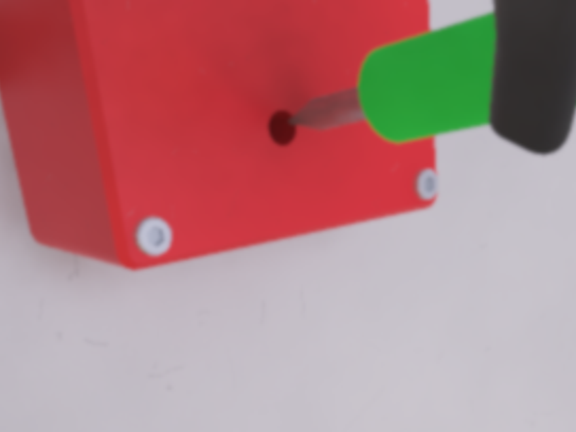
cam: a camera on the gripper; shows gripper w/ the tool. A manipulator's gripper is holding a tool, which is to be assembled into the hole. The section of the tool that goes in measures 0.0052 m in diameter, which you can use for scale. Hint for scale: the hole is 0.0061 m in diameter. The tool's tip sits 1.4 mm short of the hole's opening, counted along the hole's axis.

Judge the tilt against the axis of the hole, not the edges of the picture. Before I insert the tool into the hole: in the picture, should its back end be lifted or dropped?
Dropped
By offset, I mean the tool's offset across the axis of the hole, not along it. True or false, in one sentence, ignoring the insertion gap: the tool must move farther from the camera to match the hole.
False, it must not move farther from the camera.
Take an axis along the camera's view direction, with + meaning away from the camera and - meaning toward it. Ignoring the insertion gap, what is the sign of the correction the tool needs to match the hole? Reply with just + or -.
-
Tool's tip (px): (290, 121)
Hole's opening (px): (282, 127)
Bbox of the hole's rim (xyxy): [268, 109, 296, 146]
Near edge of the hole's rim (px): (268, 127)
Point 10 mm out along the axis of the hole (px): (317, 129)
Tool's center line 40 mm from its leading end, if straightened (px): (455, 128)
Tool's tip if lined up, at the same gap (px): (287, 128)
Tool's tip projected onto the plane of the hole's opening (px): (286, 121)
